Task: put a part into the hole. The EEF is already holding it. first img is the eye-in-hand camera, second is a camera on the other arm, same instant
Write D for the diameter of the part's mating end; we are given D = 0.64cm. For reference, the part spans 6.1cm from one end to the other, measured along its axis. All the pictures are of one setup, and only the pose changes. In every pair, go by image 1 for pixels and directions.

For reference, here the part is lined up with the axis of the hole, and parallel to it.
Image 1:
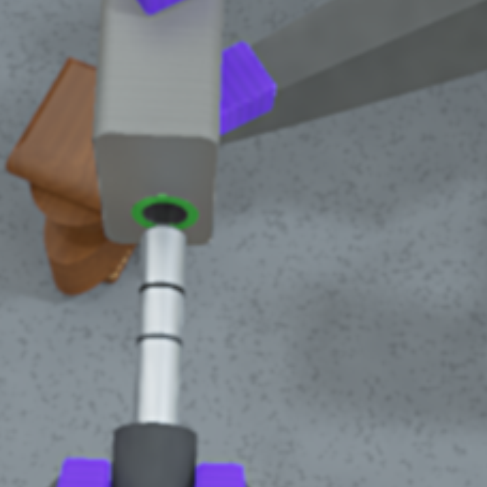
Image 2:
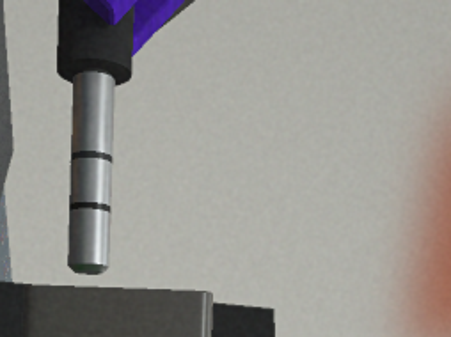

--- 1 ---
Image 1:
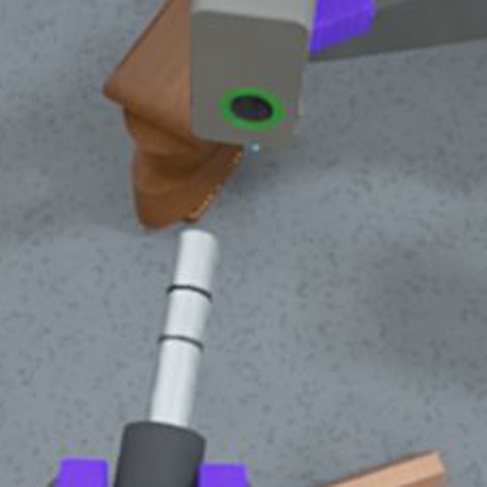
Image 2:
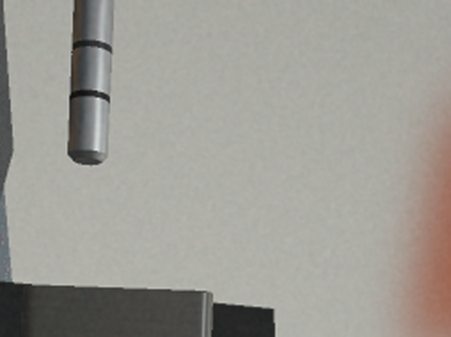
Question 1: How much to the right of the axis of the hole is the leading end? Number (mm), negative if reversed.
-4.3
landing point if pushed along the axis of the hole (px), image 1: [221, 109]
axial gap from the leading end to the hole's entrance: 21.0 mm

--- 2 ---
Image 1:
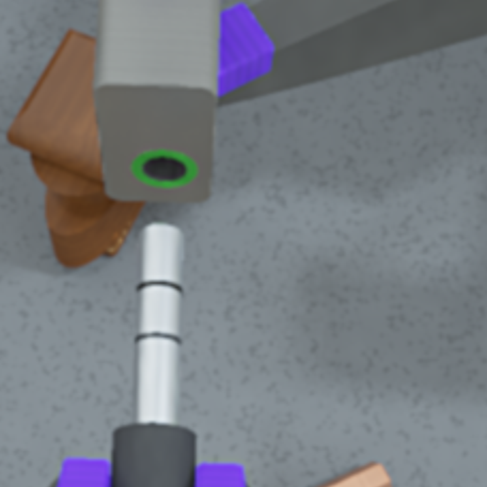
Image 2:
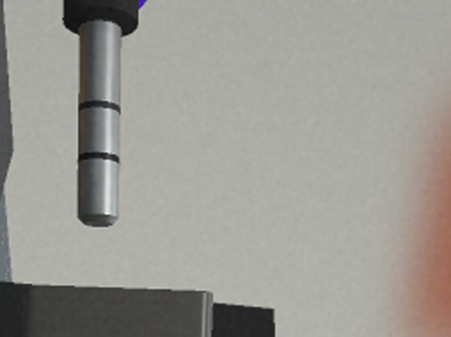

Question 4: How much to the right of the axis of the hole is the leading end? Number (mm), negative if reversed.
-0.1
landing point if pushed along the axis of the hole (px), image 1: [164, 164]
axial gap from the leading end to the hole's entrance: 10.3 mm

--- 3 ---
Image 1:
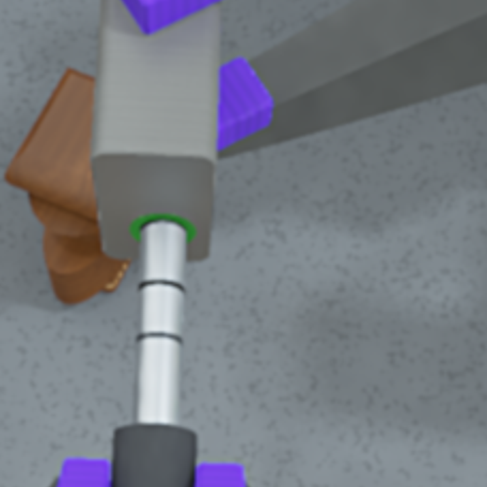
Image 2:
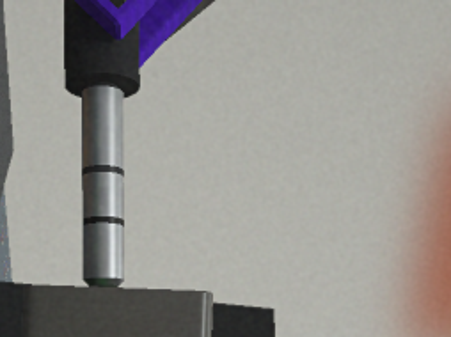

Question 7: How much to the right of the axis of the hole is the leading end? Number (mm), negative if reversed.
0.1
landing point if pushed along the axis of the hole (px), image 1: [164, 222]
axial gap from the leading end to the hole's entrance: 0.9 mm
